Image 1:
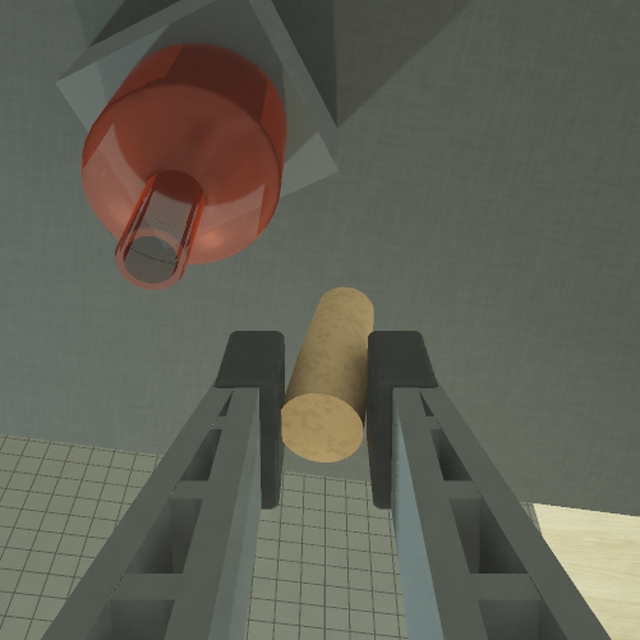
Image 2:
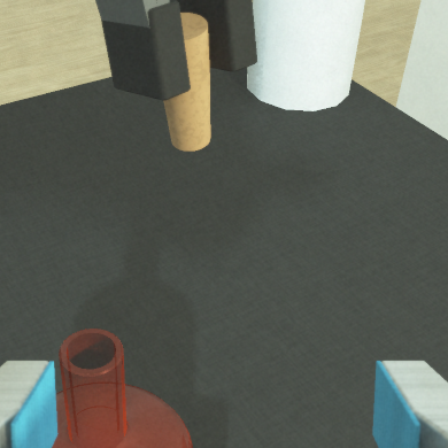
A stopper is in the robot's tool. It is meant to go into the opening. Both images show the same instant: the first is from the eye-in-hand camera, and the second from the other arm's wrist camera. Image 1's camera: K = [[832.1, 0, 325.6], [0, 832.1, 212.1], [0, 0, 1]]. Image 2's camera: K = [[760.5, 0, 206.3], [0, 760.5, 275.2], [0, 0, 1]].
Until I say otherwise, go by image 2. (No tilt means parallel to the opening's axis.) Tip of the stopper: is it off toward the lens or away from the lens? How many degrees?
Away from the lens, 5°
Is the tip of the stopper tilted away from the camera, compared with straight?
Yes
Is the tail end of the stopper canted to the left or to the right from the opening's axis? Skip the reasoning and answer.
left
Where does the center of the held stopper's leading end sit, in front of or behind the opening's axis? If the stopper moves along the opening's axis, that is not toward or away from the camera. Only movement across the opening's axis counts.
behind
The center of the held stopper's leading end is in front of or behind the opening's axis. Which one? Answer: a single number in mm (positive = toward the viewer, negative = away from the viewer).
-36.2
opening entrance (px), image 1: (150, 260)
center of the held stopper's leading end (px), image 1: (345, 311)
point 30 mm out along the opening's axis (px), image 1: (121, 337)
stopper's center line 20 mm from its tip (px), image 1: (330, 380)
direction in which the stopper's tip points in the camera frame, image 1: [0.14, -0.43, 0.89]
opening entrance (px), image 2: (91, 350)
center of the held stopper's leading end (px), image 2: (190, 139)
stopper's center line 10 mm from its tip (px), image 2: (187, 105)
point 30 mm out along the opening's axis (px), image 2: (83, 259)
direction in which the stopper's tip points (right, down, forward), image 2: [0.06, 0.68, 0.73]
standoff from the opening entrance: 38.8 mm
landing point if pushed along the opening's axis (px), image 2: (186, 255)
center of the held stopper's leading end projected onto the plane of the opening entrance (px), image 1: (342, 212)
